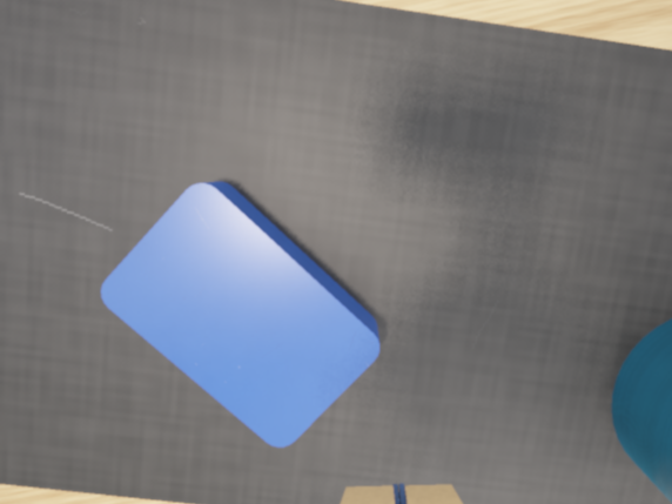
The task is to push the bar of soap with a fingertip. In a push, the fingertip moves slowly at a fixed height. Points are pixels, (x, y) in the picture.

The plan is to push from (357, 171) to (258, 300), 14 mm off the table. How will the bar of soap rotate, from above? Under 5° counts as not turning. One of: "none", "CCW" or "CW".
none
